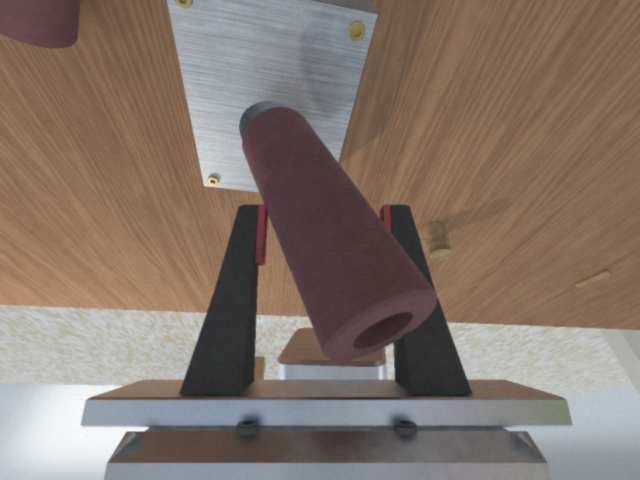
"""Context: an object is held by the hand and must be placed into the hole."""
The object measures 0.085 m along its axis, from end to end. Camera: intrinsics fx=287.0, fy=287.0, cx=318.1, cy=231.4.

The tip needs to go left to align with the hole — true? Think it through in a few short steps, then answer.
Tip at (277, 142), hole at (272, 133)
Gap along the axis ≈ 12.7 mm
Pushed straight in, it lands at (280, 125)
Its miss has a component of 6.4 px right
Scale that way ≈ 2.3 px/mm
Offset = 6.4 / 2.3 = 2.8 mm
Answer: Yes
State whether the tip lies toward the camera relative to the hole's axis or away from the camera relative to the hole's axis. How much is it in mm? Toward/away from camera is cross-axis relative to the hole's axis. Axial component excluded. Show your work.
Tip at (277, 142), hole at (272, 133)
Gap along the axis ≈ 12.7 mm
Pushed straight in, it lands at (280, 125)
Its miss has a component of 9.2 px toward the camera
Scale that way ≈ 1.99 px/mm
Offset = 9.2 / 1.99 = 4.6 mm
Answer: Toward, 4.6 mm
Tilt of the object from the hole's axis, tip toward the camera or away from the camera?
Away
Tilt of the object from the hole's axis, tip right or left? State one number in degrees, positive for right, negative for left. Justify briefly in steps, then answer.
Tip at (277, 142)
50 mm back along its center line: (324, 225)
If it were straight, that would be at (263, 240)
The difference has a component of 56.6 px right
At about 3.28 px/mm, that's 56.6 / 3.28 = 17.3 mm
Its rear end leans asin(17.3 / 50) = 20° that way, so its tip points left
Answer: -20
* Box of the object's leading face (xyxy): [242, 107, 311, 172]
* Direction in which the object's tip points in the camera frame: [-0.37, -0.70, 0.62]
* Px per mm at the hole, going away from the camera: 1.9
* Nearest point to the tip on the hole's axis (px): (269, 150)
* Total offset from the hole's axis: 5.4 mm
